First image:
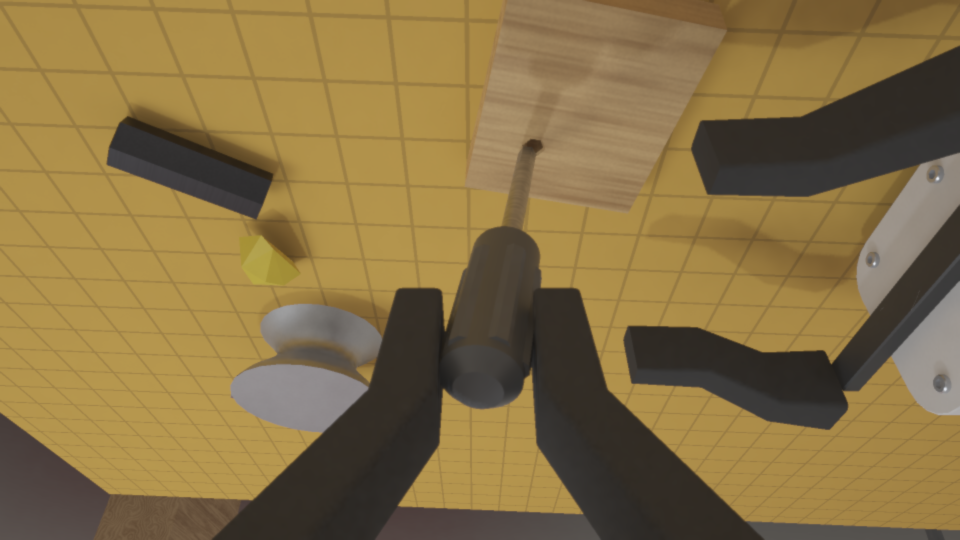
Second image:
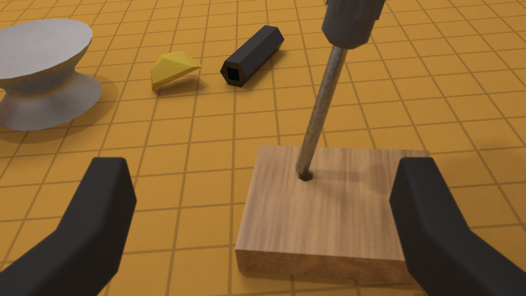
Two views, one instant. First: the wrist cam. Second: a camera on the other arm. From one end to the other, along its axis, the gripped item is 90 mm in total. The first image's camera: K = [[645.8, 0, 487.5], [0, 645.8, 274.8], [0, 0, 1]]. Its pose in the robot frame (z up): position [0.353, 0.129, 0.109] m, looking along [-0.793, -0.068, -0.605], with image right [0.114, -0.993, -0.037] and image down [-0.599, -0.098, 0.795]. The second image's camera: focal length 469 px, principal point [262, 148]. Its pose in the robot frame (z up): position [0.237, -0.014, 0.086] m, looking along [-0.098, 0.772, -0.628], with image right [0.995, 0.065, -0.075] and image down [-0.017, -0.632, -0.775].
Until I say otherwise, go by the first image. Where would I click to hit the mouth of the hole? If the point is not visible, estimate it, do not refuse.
[533, 147]
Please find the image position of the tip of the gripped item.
[527, 153]
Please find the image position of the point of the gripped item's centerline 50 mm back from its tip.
[506, 253]
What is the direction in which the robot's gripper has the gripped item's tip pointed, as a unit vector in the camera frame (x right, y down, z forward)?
[0.14, -0.58, 0.80]
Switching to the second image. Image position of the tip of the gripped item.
[301, 170]
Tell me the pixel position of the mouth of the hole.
[306, 175]
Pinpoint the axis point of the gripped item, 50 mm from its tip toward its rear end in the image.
[344, 36]
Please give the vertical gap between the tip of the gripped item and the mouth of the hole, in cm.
0.08 cm
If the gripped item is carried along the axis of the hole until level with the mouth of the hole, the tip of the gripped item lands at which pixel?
[301, 172]
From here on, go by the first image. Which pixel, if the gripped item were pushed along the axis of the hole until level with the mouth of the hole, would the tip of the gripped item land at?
[527, 151]
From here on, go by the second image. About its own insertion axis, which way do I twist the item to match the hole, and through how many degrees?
Clockwise, through 11.1 degrees.
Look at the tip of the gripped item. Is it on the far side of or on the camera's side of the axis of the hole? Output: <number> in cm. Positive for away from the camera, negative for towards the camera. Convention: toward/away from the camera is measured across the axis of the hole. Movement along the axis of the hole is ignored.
+0.16
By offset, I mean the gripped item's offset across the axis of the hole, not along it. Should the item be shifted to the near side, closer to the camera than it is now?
Yes
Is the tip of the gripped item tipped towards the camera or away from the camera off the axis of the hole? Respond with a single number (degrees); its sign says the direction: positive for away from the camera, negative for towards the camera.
-7.8
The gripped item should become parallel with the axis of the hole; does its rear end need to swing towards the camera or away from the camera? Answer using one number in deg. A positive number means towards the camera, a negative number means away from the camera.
+7.8
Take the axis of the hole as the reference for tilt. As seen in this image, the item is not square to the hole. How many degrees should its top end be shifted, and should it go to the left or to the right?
16.2 degrees, to the left
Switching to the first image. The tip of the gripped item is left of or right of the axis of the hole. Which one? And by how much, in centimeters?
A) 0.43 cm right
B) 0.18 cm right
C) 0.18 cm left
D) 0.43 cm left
C
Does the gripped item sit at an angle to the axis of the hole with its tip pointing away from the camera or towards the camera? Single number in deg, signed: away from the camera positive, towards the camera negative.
+17.3
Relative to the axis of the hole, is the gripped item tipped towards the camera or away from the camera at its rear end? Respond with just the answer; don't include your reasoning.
towards
